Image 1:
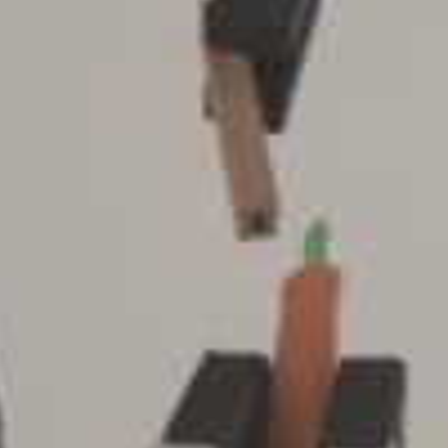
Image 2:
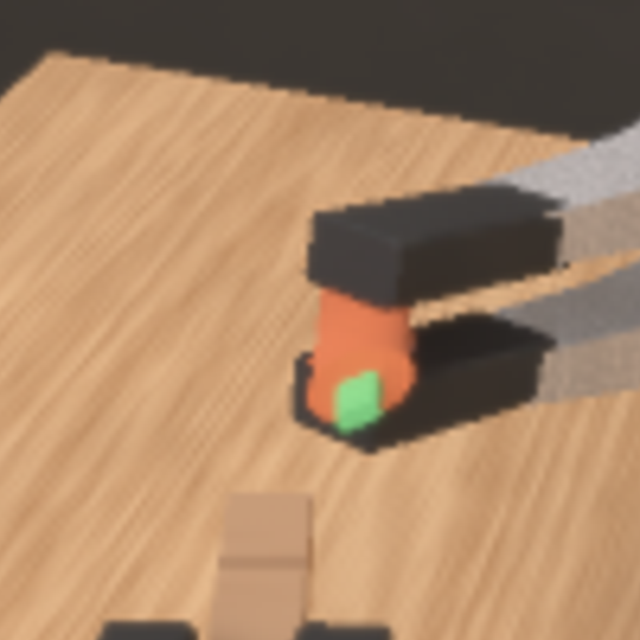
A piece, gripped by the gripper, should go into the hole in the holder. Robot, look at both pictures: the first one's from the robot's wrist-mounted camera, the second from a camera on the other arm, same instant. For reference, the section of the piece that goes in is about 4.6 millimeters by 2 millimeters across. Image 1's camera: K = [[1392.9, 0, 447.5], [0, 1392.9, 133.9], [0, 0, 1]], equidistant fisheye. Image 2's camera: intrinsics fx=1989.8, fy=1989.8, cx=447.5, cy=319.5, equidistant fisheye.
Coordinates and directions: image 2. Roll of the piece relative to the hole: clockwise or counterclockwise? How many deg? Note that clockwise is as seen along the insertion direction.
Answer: Hard to tell from this view: probably between 34.0° clockwise and 2.0° clockwise. I'd look again from closer, or from another side.
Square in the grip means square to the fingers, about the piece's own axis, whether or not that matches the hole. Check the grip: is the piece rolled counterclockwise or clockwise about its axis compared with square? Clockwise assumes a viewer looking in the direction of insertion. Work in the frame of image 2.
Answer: clockwise
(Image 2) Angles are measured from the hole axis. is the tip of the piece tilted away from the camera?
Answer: no
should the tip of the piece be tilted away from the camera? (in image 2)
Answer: yes
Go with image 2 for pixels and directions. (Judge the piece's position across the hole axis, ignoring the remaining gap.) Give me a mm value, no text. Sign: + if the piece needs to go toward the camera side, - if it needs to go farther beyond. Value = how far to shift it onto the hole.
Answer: -7
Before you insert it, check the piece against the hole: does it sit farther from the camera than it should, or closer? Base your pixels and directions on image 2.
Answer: Closer
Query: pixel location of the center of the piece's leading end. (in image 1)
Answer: (317, 228)
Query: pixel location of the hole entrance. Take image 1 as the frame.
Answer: (258, 222)
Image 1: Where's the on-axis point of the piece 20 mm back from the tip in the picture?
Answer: (305, 360)
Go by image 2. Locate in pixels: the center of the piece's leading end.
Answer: (358, 416)
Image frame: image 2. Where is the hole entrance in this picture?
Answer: (271, 516)
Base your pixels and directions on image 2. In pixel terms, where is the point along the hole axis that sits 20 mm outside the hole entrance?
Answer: (285, 395)
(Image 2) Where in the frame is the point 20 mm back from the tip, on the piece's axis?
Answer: (362, 350)
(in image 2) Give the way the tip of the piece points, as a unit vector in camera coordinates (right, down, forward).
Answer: [0.02, 0.31, -0.95]
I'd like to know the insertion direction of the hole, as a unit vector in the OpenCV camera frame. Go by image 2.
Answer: [0.00, 0.56, -0.83]
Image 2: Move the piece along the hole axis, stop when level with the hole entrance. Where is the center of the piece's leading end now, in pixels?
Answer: (355, 466)
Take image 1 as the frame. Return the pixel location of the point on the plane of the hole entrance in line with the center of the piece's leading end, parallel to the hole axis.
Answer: (306, 180)
